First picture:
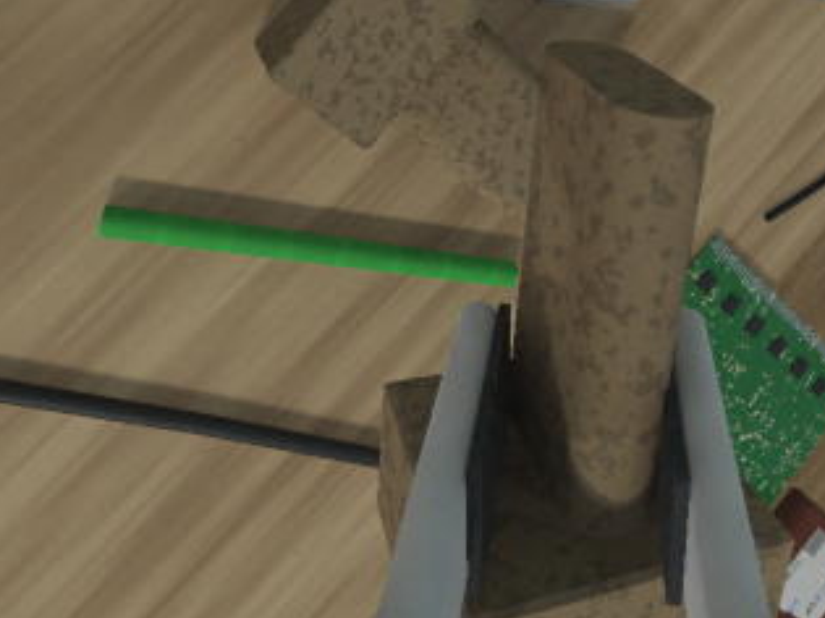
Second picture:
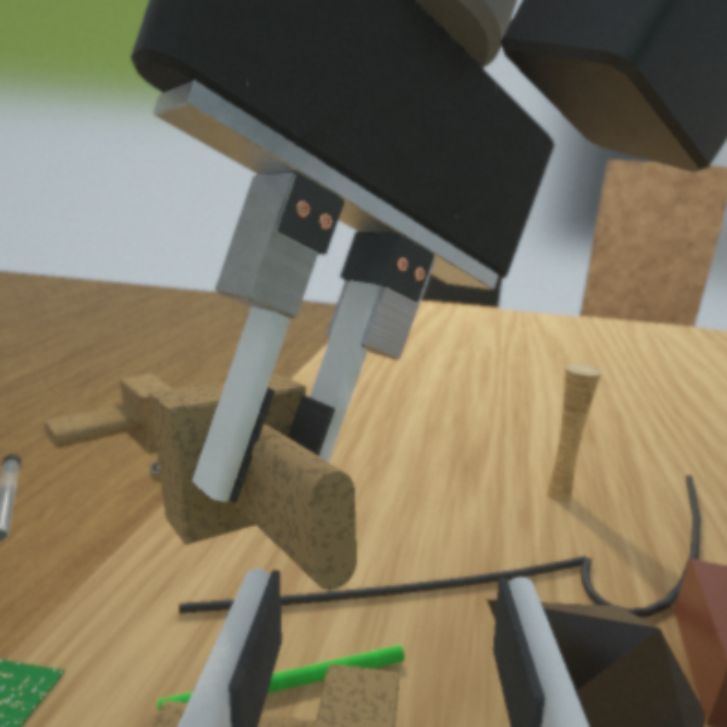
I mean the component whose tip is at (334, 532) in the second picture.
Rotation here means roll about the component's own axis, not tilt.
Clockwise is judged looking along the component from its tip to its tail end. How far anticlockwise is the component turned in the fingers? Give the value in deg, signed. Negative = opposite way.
25
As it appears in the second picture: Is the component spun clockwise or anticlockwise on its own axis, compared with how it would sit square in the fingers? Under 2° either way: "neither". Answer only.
Anticlockwise
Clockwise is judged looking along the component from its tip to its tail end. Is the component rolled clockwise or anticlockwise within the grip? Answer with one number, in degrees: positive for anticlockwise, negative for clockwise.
25
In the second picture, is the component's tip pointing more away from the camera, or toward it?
Toward
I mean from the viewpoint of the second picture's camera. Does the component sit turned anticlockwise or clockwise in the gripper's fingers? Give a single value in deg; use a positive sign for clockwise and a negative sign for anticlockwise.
-25
